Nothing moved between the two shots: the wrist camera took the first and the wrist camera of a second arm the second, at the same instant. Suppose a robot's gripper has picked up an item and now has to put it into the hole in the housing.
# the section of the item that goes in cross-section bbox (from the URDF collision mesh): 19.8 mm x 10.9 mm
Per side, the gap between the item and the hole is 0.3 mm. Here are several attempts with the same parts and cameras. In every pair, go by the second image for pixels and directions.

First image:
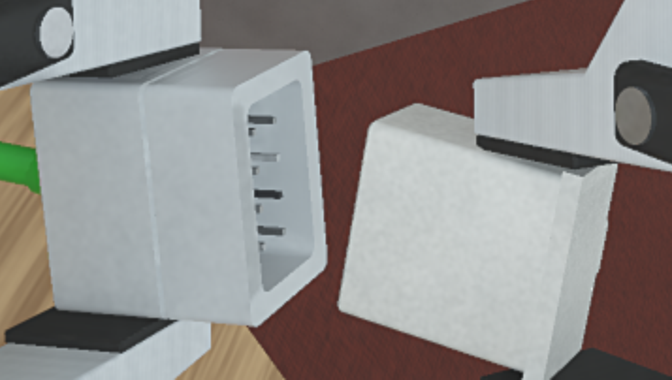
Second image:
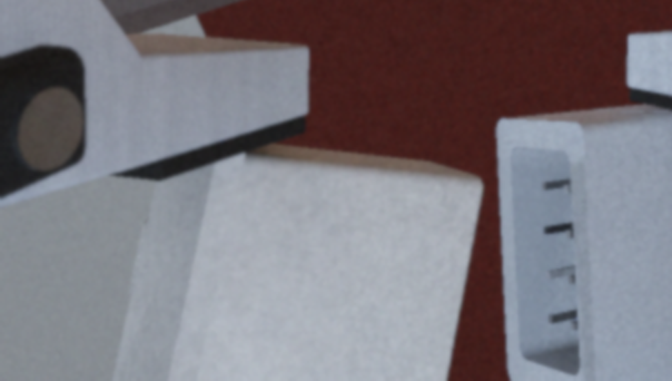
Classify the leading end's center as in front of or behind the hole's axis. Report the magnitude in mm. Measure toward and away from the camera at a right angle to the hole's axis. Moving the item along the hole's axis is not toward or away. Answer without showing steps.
3.9 mm in front
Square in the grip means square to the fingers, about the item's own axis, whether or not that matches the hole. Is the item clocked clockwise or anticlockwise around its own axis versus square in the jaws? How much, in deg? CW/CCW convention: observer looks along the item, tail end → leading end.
4° anticlockwise
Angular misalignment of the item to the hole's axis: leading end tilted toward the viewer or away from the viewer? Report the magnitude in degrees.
6° away
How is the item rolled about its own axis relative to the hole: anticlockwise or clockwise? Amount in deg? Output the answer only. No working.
5° clockwise
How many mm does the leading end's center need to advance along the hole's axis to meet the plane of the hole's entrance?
12.9 mm

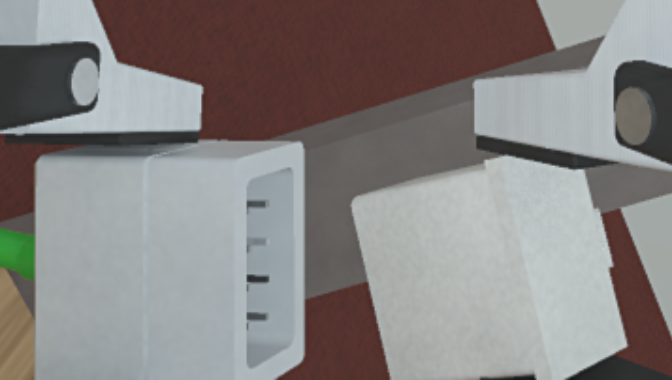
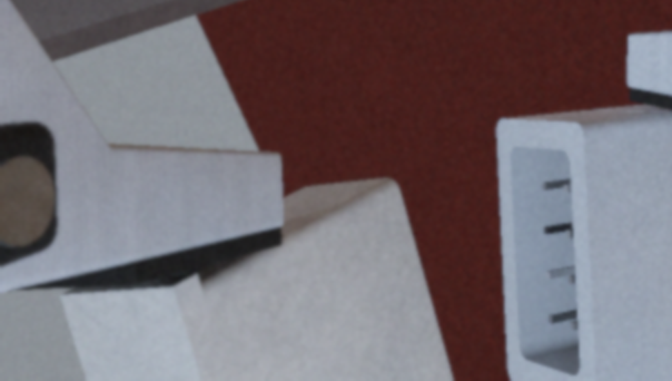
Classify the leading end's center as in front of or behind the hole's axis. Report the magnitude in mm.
3.9 mm in front
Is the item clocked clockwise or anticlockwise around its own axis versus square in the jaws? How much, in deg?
3° anticlockwise
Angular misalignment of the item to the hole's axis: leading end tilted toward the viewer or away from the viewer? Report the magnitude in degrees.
23° away
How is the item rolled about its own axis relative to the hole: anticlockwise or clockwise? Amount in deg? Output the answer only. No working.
2° anticlockwise
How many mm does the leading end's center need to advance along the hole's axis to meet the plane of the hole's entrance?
17.5 mm
